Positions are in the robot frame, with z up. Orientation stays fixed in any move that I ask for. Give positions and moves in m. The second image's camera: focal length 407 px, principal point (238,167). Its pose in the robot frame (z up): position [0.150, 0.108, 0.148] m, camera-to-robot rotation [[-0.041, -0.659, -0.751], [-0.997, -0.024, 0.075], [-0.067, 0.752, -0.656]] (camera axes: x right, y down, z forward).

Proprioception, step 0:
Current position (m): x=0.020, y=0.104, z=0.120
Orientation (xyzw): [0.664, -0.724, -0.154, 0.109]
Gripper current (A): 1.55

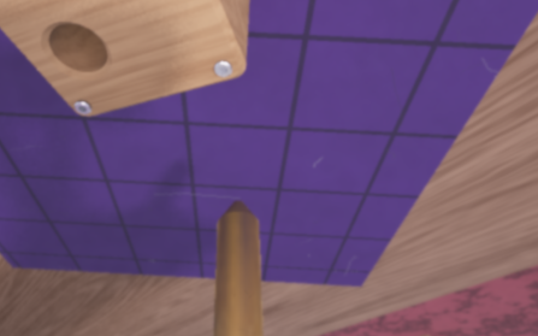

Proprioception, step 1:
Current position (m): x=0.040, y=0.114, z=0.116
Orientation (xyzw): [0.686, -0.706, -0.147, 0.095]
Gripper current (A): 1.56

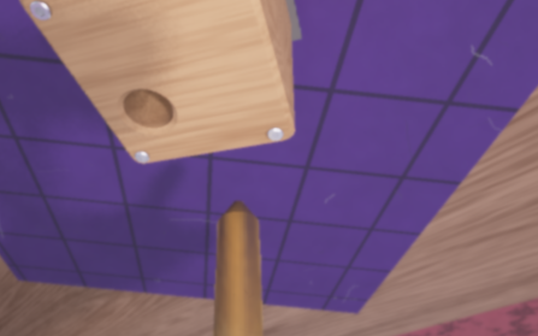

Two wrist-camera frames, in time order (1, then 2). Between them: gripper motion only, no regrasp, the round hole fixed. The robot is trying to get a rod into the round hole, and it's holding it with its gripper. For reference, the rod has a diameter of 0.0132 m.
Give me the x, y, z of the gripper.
x=0.040, y=0.114, z=0.116
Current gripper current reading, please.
1.56 A
